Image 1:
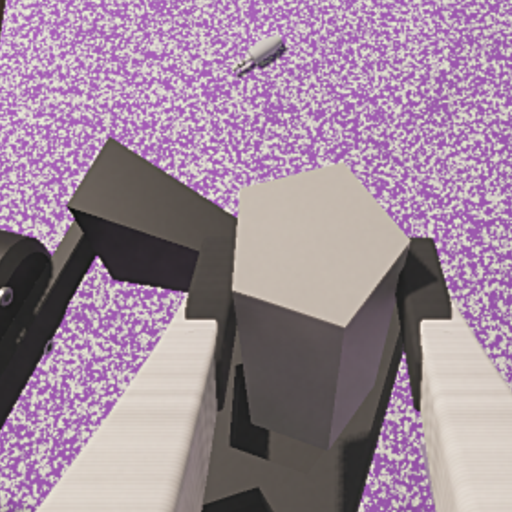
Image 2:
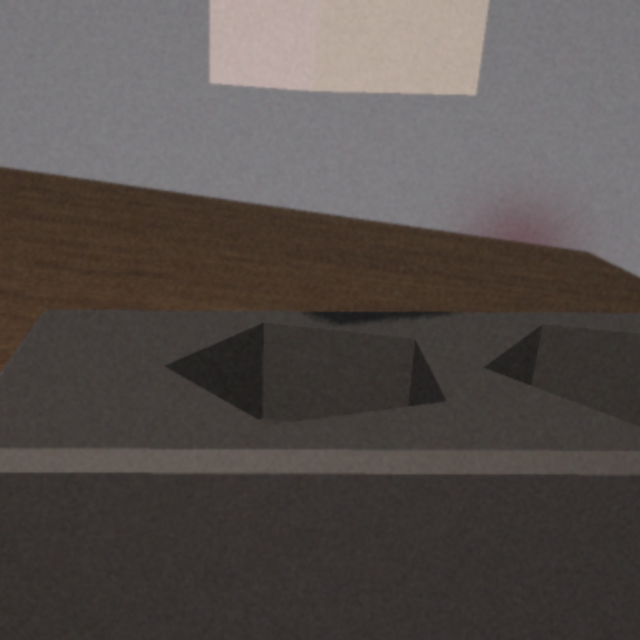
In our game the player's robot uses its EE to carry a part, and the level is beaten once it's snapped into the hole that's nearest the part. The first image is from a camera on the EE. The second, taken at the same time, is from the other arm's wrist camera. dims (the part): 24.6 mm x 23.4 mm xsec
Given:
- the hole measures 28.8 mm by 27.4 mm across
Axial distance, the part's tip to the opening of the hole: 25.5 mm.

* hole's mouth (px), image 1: (287, 405)
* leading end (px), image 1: (307, 384)
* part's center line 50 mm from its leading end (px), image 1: (312, 271)
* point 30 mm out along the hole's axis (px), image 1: (282, 352)
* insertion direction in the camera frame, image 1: [0.00, 0.62, 0.78]
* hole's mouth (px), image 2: (310, 366)
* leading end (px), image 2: (346, 88)
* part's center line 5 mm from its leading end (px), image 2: (351, 27)
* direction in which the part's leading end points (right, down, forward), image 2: [-0.03, 0.89, 0.46]
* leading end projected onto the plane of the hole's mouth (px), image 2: (332, 347)
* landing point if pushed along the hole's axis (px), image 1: (308, 426)

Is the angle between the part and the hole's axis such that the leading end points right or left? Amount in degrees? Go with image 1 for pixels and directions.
left, 1°

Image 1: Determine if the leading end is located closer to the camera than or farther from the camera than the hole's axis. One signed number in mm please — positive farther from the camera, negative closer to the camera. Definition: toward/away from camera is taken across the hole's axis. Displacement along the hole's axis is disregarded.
-5

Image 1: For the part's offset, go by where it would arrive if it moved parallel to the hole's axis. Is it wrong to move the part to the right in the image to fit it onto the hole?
Yes

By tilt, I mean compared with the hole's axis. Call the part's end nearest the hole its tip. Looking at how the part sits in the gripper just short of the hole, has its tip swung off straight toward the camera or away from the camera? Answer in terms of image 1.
Its tip has swung 2° away from the camera.

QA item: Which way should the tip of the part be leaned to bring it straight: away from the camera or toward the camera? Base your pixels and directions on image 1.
The tip should be leaned 2° toward the camera.
